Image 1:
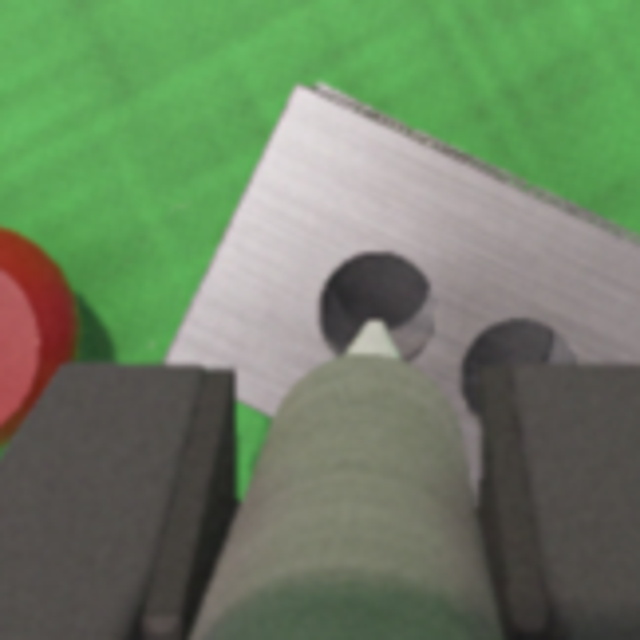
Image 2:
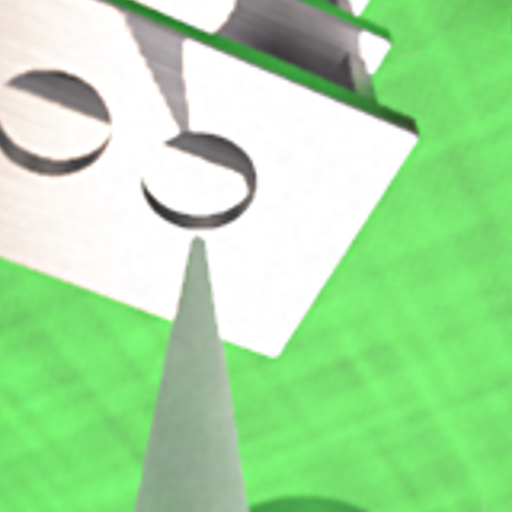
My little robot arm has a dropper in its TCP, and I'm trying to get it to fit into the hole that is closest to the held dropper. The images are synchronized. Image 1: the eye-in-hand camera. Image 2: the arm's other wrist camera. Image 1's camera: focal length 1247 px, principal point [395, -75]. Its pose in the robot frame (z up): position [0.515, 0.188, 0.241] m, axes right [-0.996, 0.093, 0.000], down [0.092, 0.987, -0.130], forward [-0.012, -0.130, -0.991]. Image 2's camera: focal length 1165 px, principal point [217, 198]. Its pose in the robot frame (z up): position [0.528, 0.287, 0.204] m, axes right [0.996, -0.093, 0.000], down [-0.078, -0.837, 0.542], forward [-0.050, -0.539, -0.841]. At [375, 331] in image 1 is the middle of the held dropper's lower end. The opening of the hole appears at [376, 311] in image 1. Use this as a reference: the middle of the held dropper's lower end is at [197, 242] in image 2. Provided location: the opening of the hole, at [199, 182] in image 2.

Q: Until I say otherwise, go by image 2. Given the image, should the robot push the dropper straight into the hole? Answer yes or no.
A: Yes. It's lined up and straight, so guide it straight in.
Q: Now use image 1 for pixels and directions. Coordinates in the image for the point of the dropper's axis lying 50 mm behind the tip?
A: [364, 468]
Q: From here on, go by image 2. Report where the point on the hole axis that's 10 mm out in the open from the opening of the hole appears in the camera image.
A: [198, 230]
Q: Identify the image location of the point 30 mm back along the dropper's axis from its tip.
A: [193, 436]
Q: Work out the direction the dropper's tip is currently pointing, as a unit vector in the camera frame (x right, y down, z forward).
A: [0.00, -0.54, 0.84]
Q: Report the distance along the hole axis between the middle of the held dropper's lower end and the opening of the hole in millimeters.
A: 12.3 mm
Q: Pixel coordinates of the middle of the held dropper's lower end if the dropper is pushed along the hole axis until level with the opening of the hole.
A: [199, 182]
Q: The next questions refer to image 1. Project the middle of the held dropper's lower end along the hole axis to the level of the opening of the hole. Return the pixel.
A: [376, 311]
